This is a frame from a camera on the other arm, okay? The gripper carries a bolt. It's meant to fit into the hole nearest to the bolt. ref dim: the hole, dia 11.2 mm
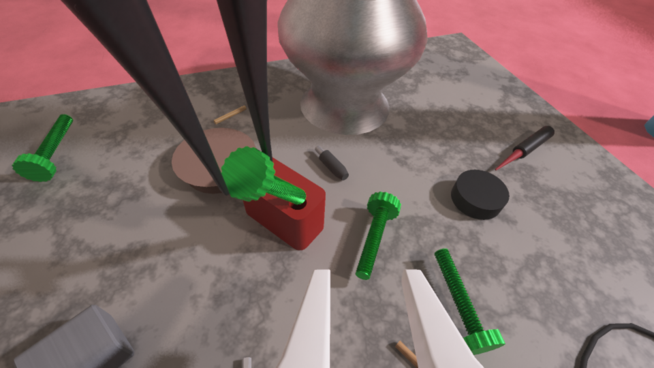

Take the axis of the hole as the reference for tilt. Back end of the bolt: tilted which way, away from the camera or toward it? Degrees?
Toward the camera, 25°

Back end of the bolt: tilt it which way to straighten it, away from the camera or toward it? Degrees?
Away from the camera, 25°

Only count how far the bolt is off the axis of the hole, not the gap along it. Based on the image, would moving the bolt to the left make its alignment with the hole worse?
No

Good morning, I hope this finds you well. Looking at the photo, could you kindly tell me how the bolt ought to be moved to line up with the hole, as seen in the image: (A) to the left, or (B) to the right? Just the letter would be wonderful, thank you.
A

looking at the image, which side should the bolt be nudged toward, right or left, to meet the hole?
left

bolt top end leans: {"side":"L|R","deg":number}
{"side":"L","deg":23}
